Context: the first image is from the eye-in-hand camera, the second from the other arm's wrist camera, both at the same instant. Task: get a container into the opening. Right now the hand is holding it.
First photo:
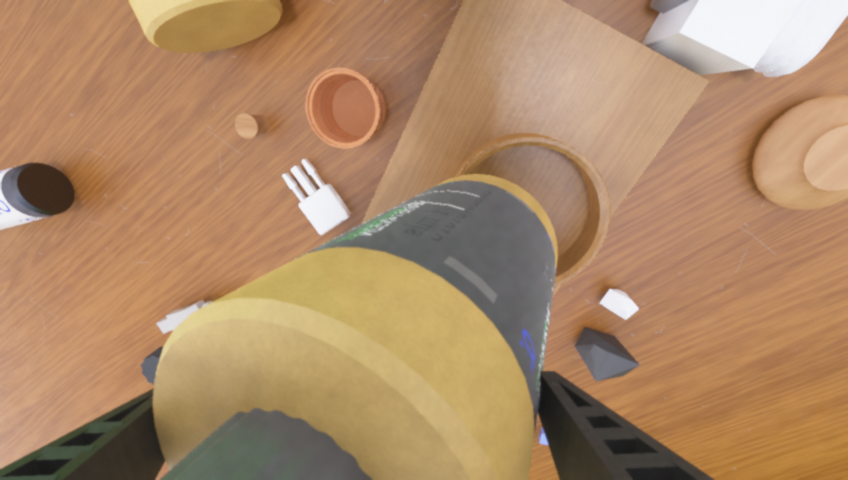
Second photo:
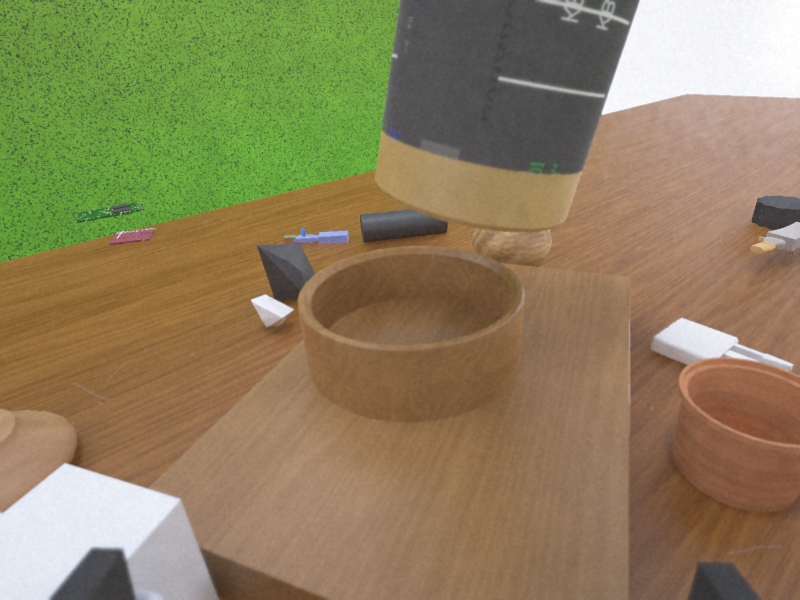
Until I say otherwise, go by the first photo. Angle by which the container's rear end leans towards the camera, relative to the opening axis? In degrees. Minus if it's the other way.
3.5
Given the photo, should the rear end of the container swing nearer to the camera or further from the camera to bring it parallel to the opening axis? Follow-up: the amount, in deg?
3.5 degrees further
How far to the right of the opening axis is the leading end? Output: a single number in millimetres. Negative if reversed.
-21.7
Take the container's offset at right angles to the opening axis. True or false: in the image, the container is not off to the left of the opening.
False
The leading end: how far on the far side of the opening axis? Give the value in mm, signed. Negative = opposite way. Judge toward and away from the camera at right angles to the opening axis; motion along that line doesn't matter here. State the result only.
0.5
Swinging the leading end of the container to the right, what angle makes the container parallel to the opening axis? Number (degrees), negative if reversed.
-12.1
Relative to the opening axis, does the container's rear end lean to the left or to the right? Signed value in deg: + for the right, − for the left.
-12.1
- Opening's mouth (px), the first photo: (524, 220)
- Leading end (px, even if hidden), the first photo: (478, 249)
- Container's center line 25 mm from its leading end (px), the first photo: (462, 271)
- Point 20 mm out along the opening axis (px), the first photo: (529, 233)
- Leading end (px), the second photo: (468, 198)
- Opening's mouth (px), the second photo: (409, 287)
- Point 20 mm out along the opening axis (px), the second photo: (407, 232)
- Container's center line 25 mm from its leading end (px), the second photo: (487, 119)
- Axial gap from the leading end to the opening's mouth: 28.2 mm
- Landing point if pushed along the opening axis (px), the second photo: (467, 276)
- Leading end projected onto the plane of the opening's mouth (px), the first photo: (478, 228)
